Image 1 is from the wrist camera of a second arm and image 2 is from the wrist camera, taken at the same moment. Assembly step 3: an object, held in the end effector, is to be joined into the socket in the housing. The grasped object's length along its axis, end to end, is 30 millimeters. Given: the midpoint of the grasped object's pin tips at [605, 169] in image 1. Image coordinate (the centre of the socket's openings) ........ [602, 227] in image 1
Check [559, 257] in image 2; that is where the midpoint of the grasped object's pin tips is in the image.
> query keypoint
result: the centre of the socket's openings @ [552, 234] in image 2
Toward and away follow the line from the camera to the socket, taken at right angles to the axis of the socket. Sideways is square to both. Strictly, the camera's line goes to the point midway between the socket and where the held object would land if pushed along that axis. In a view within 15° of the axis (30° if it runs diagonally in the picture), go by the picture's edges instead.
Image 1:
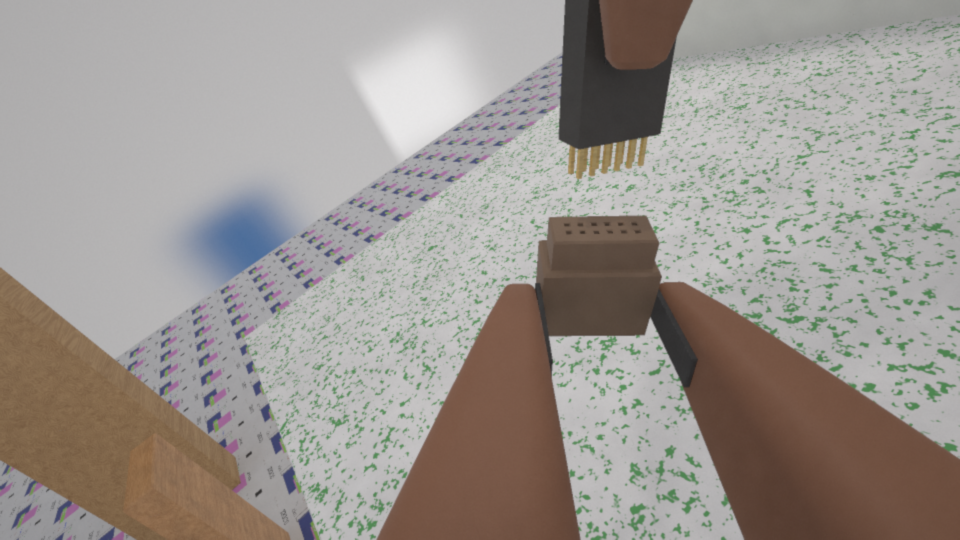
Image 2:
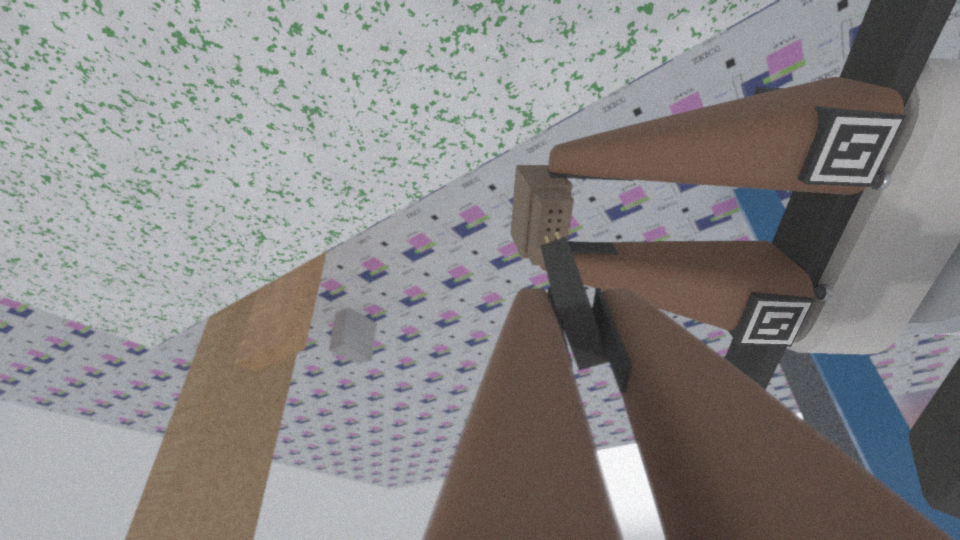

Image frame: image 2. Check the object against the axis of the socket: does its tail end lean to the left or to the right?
left
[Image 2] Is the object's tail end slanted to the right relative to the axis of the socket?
no
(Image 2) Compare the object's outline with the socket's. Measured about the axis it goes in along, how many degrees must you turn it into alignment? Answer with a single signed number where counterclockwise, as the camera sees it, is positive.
-24 degrees
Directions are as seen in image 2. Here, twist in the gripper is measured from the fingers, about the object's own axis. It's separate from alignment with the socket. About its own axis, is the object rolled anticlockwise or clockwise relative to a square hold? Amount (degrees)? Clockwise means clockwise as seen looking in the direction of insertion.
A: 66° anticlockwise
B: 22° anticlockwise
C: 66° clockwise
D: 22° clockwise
B
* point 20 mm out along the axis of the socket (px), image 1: [619, 124]
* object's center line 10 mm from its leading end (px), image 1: [612, 110]
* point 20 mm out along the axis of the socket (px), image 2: [576, 273]
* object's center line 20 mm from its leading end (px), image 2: [574, 305]
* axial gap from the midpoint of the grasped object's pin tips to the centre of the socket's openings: 11.3 mm
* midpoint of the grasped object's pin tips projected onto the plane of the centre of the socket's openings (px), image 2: [546, 236]
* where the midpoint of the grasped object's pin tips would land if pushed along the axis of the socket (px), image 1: [597, 223]
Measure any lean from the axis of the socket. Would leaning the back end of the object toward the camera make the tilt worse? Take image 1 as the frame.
No
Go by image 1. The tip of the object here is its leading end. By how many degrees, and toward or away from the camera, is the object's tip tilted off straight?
7 degrees, toward the camera.
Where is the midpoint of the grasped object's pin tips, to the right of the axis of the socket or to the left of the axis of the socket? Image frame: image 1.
left
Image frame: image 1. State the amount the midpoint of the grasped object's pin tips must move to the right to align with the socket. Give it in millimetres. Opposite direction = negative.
+1.0
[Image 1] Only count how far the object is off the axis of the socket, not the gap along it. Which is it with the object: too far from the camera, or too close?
Too far from the camera, 1.3 mm.
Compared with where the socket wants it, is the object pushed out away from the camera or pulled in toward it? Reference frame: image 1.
Pushed out
